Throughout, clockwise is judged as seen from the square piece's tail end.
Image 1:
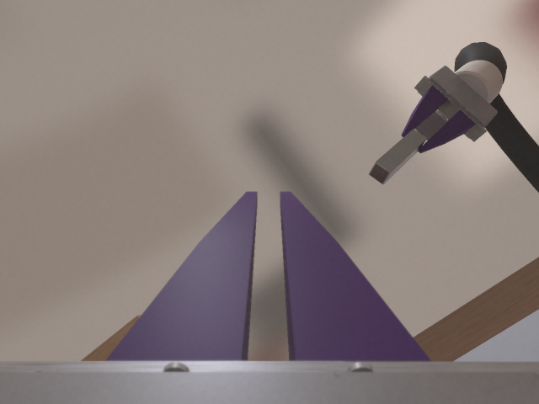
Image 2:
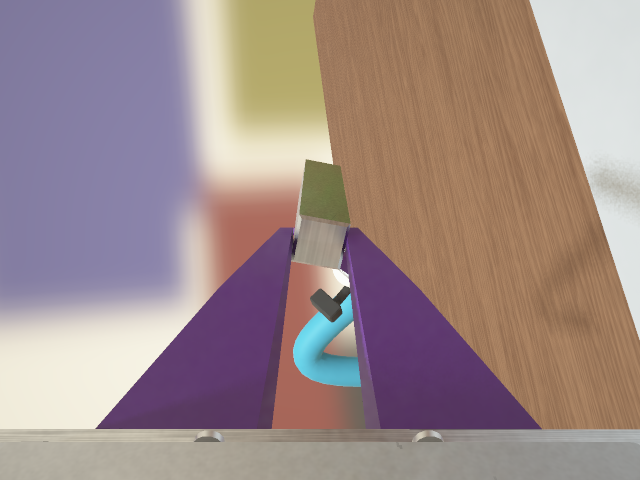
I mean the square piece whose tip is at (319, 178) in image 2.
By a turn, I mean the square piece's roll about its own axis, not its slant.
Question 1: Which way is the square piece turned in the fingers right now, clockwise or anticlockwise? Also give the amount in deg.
Clockwise, 11 degrees
